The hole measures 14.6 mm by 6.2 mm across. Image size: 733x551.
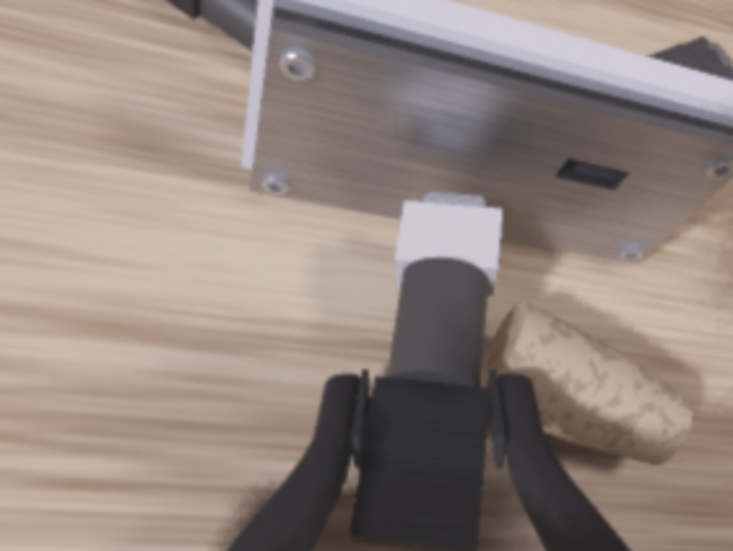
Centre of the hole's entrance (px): [591, 174]
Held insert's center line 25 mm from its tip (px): [442, 300]
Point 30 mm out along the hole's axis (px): [606, 295]
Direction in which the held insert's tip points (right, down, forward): [0.11, -0.90, 0.43]
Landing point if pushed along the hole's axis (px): [454, 174]
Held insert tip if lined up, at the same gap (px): [594, 200]
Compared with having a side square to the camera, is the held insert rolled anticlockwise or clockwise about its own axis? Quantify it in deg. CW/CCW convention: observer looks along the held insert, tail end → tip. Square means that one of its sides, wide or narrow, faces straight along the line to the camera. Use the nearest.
2.9 deg anticlockwise
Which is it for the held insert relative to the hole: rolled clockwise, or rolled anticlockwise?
Anticlockwise
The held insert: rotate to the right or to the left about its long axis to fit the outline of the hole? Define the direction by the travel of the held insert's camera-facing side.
Right
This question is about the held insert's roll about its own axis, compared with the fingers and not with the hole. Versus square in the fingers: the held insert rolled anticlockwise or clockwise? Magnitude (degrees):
0.5 deg anticlockwise
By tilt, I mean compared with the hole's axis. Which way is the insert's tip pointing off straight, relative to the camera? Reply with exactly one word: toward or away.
away
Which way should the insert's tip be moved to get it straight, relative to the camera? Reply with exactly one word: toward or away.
toward
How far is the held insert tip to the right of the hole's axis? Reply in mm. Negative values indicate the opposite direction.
-29.4
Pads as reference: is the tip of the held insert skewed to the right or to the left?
Right
